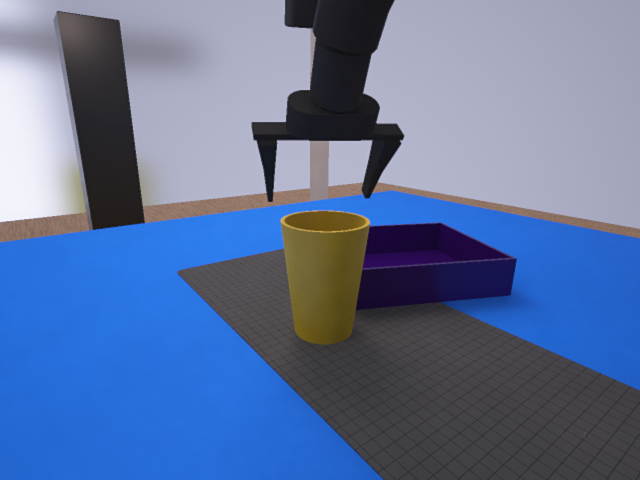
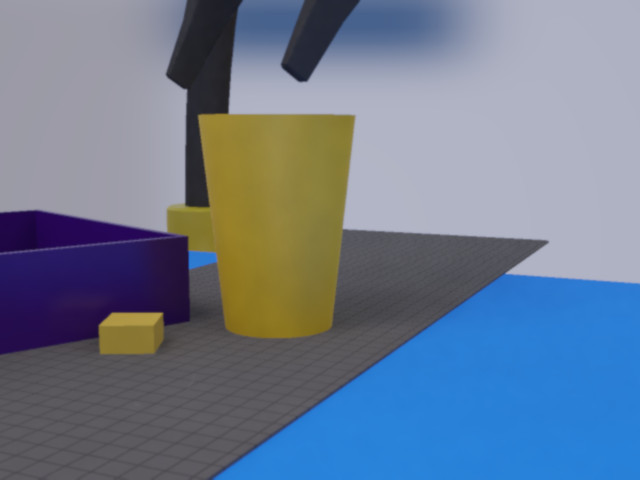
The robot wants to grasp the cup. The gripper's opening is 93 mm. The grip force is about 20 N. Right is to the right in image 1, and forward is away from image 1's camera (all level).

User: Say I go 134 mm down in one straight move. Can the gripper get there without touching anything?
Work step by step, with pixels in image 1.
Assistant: Path of the gripper's tip: [318, 195] to [317, 317]
Height above the table: 131 mm to -3 mm
After 73 mm, the body of the gripper hits the cup at [287, 225].
Answer: No
